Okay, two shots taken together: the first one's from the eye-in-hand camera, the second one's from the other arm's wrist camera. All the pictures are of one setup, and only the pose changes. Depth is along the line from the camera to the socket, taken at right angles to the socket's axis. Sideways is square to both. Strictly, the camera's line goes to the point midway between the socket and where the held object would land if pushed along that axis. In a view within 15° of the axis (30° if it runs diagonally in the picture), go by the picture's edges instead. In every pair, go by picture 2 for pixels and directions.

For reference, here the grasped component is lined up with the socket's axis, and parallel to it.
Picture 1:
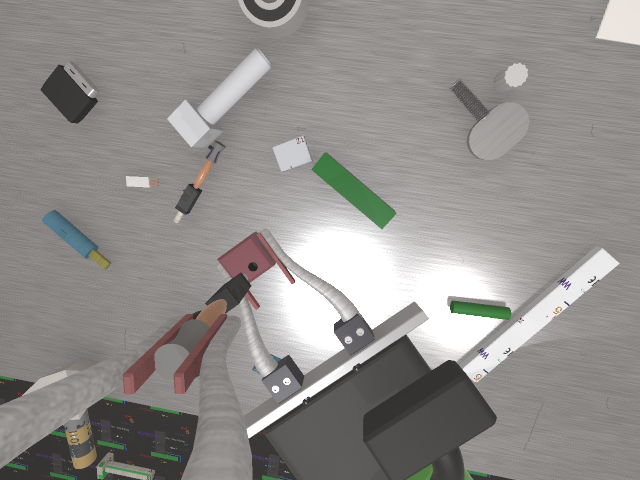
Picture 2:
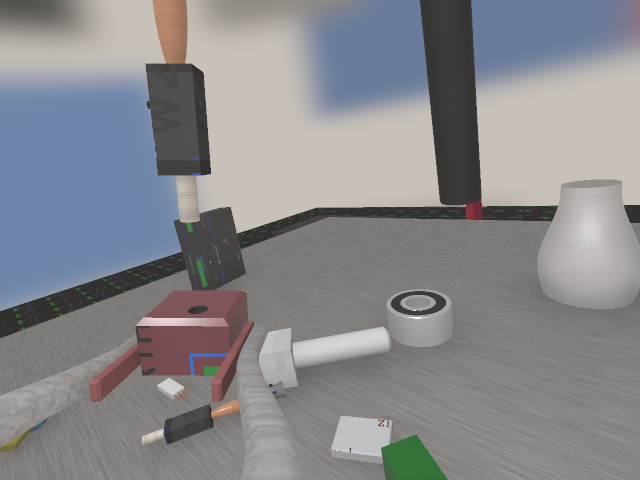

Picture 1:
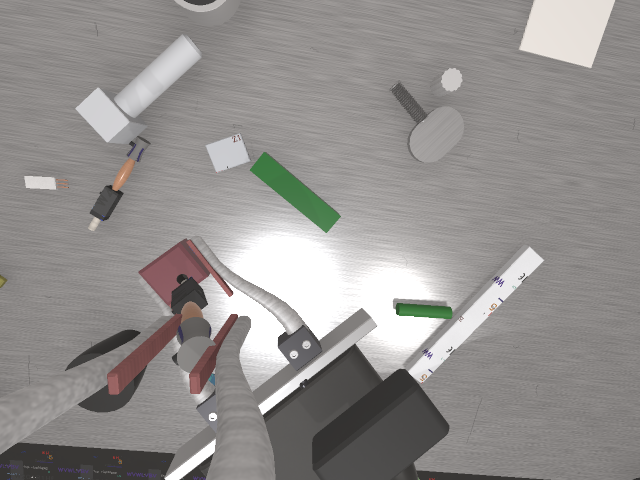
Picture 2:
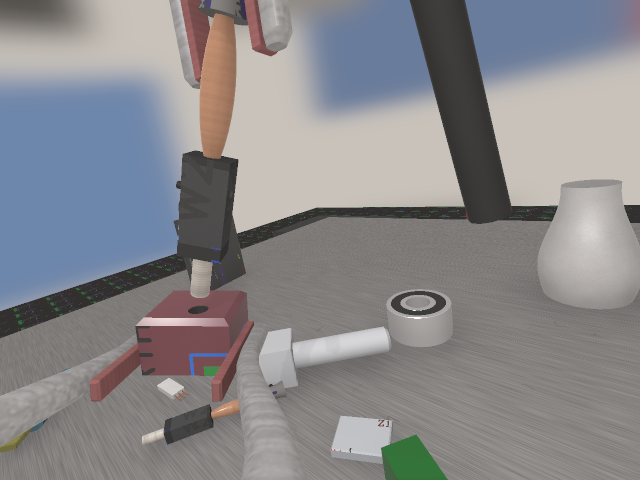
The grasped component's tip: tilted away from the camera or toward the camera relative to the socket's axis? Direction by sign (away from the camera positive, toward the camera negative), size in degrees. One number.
+11
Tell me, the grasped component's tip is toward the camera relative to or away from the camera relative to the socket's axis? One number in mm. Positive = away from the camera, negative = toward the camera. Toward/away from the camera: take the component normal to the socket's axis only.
-3.1
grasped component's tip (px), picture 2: [199, 293]
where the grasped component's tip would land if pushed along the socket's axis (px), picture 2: [201, 313]

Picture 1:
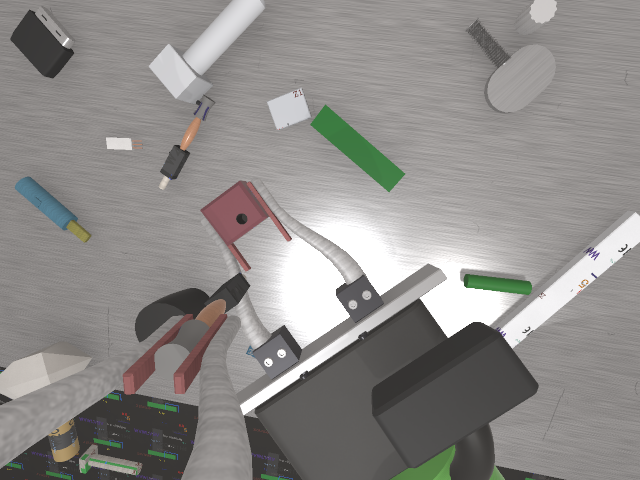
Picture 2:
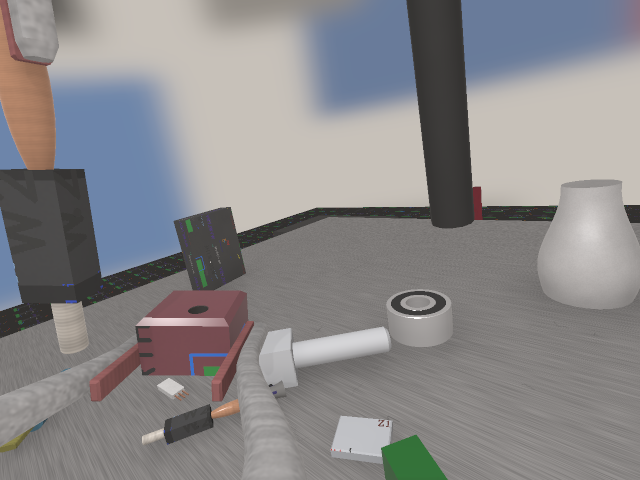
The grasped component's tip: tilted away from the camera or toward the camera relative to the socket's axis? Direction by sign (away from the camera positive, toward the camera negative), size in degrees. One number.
0
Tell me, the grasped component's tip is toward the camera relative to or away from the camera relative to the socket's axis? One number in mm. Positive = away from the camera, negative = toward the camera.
-11.3
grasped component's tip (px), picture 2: [75, 347]
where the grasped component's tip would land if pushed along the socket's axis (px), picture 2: [77, 358]

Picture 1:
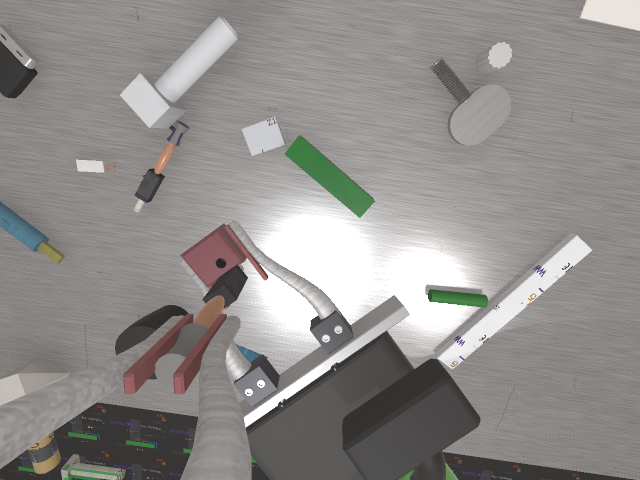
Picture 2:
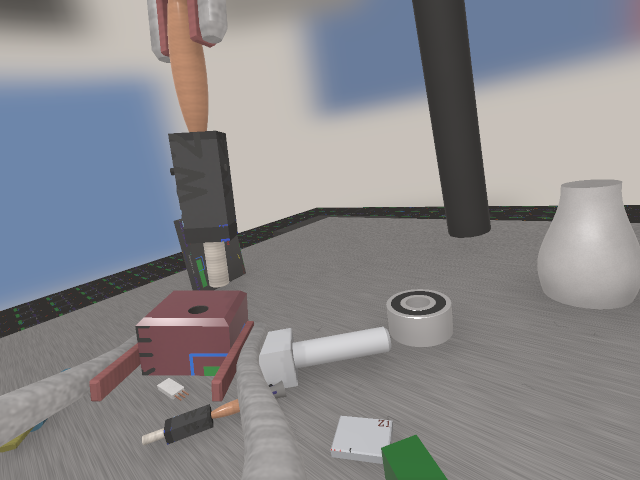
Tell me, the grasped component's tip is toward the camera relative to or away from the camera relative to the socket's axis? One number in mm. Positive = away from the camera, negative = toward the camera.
-8.7
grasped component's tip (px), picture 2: [219, 283]
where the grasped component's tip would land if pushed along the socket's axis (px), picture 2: [222, 320]

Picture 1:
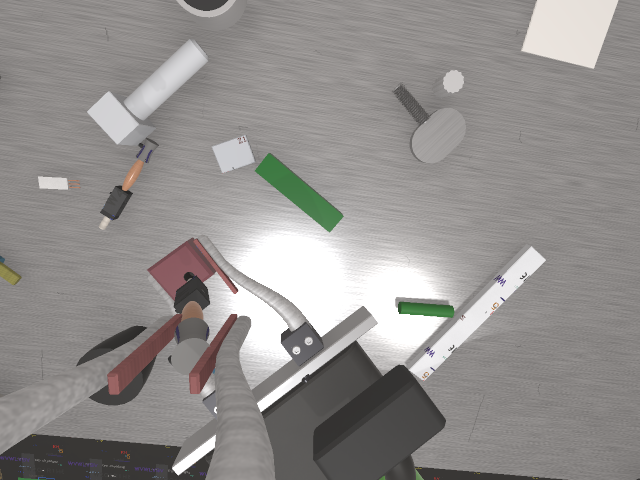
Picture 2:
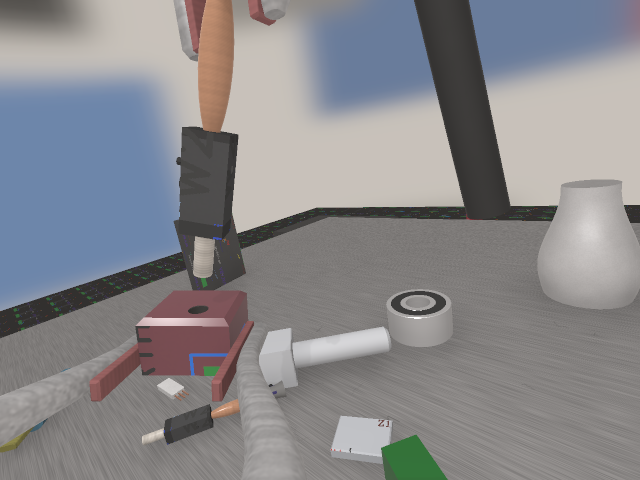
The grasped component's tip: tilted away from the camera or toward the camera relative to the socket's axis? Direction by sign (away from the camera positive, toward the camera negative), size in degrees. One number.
+10
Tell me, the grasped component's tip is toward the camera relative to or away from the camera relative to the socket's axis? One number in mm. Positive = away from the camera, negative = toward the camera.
-3.2
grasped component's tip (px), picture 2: [202, 273]
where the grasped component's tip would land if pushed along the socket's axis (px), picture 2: [206, 313]

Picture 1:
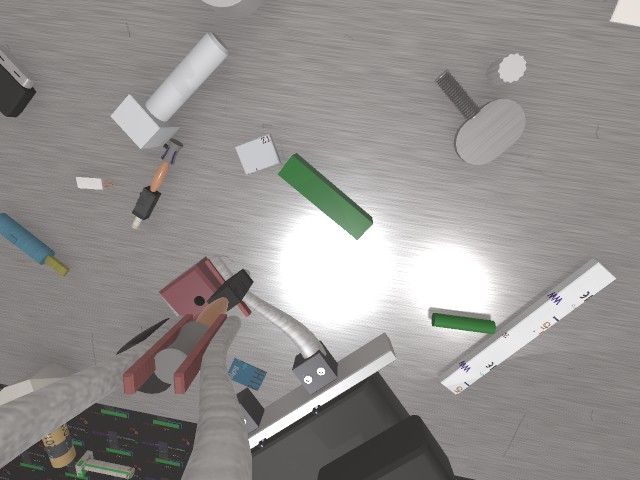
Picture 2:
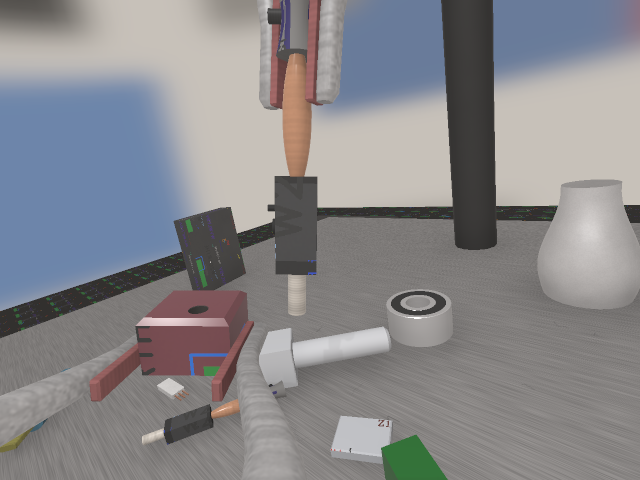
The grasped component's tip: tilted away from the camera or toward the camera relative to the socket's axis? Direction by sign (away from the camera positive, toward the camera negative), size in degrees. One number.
-3
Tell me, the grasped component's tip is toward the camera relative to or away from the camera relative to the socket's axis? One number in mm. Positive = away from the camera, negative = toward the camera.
-8.3
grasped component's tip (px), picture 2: [296, 312]
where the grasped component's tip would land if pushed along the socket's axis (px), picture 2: [296, 313]
